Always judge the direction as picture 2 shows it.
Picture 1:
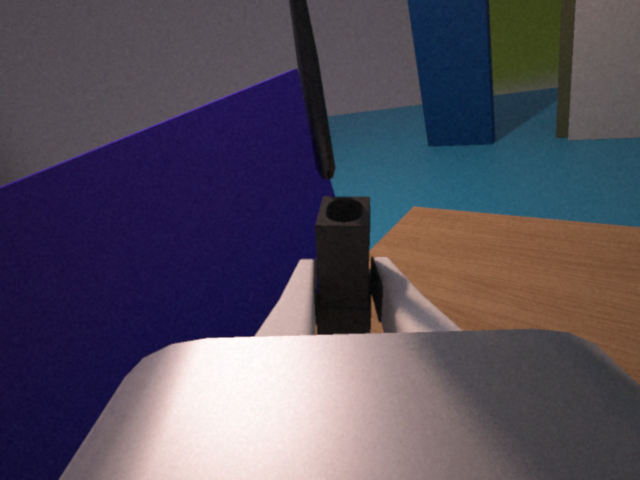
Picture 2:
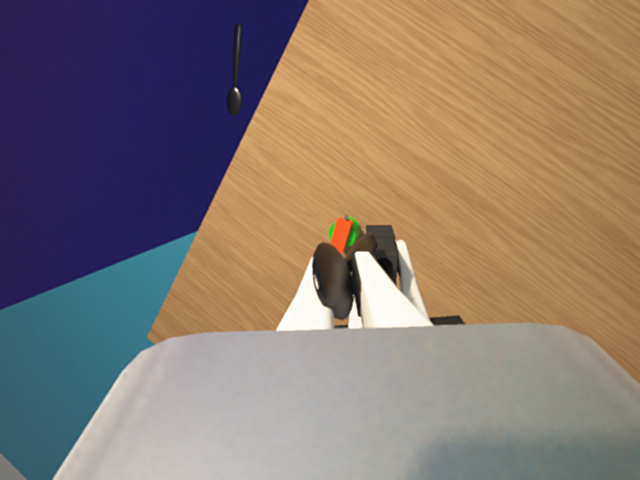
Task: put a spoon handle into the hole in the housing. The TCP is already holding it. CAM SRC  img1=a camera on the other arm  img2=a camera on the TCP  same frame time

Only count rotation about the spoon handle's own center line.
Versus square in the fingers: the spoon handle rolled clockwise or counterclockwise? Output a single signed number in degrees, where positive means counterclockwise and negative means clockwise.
21

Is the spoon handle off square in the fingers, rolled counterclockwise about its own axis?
Yes
